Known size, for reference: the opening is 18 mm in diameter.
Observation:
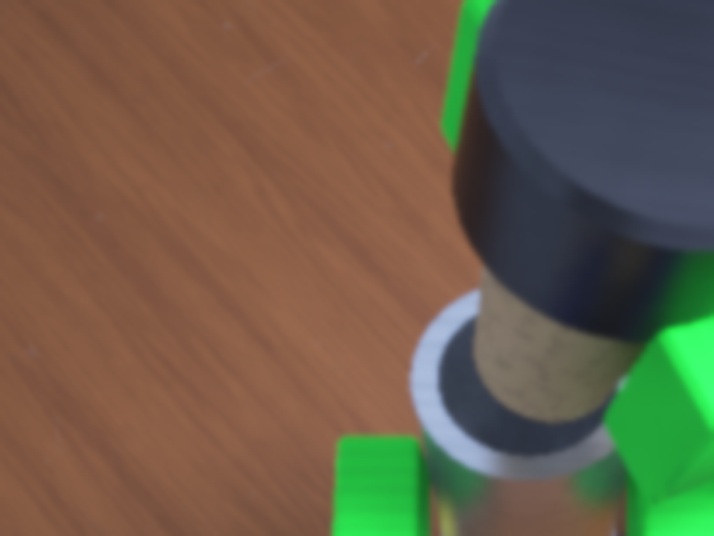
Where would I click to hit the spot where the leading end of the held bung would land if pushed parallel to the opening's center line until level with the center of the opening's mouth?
[545, 384]
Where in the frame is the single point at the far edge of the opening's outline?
[529, 300]
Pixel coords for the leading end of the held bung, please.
[546, 355]
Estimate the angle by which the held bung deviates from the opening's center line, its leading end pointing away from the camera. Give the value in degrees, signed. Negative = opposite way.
2
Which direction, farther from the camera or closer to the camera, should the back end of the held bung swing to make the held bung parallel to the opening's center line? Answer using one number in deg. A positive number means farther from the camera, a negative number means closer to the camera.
2
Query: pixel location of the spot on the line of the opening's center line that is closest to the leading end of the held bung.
[528, 346]
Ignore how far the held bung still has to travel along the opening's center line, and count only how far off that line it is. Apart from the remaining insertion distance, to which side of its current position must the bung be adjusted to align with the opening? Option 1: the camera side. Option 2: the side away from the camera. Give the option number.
2
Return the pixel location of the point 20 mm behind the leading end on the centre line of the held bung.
[607, 217]
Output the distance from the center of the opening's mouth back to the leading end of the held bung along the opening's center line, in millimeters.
5.0
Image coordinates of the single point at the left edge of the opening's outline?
[437, 374]
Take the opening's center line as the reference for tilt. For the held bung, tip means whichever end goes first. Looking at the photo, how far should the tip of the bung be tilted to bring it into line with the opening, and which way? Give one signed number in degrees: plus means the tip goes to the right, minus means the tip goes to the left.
12°
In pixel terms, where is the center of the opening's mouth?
[528, 375]
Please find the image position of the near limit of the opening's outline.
[526, 456]
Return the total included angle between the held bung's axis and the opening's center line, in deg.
12
